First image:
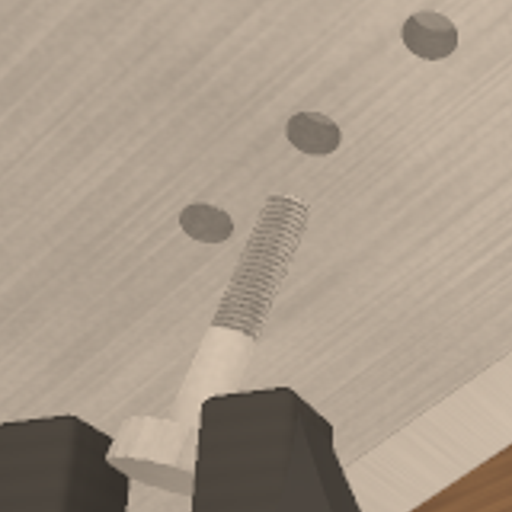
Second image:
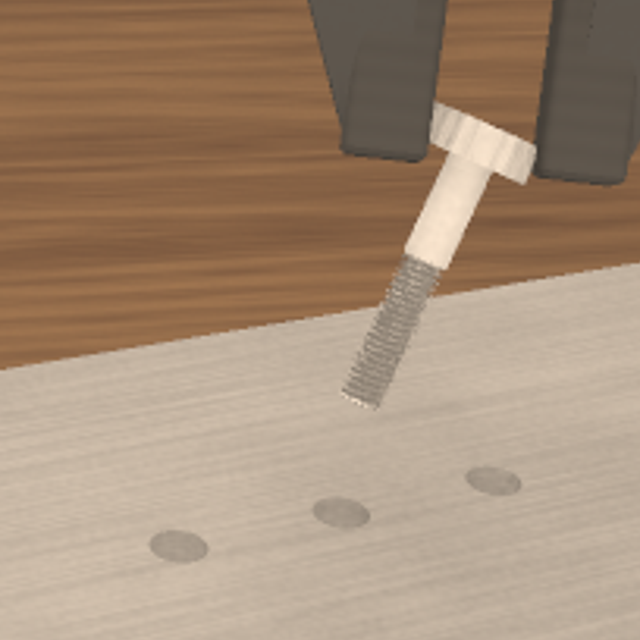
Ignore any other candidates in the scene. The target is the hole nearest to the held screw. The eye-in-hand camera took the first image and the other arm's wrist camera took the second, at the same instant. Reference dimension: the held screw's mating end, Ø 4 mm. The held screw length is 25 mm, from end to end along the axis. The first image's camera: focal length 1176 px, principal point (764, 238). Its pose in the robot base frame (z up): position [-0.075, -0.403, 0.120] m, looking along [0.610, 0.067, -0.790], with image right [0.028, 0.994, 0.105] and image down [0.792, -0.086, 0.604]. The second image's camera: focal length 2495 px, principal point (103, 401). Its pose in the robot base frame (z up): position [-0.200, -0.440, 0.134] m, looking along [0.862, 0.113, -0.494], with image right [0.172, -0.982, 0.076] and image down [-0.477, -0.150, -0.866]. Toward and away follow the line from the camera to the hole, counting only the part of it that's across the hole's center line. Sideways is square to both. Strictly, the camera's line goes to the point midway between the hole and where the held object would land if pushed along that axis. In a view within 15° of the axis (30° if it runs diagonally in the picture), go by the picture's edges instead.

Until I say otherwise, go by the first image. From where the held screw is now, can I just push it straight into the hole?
Not yet. Swing the held screw's rear end 3° right and 28° closer to the camera, pivoting on its tip. Shift the held screw 0.06 cm closer to the camera. Then push it straight in.
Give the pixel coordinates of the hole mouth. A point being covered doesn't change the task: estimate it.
(313, 133)
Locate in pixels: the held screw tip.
(290, 204)
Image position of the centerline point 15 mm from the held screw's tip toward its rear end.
(222, 358)
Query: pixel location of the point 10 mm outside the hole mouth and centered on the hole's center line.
(291, 194)
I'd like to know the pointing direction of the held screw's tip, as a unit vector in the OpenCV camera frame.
[0.17, -0.86, 0.49]
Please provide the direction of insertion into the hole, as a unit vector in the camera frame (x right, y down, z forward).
[-0.11, -0.60, 0.79]
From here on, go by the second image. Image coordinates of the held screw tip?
(358, 401)
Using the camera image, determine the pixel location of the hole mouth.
(341, 512)
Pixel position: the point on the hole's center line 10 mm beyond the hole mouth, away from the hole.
(355, 412)
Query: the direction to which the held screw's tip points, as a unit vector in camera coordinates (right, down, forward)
[-0.41, 0.90, 0.14]
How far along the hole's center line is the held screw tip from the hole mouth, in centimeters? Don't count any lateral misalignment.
1.07 cm
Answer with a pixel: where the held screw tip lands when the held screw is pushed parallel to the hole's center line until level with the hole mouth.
(343, 509)
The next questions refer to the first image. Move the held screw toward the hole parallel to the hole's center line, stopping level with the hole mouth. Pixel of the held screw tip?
(313, 139)
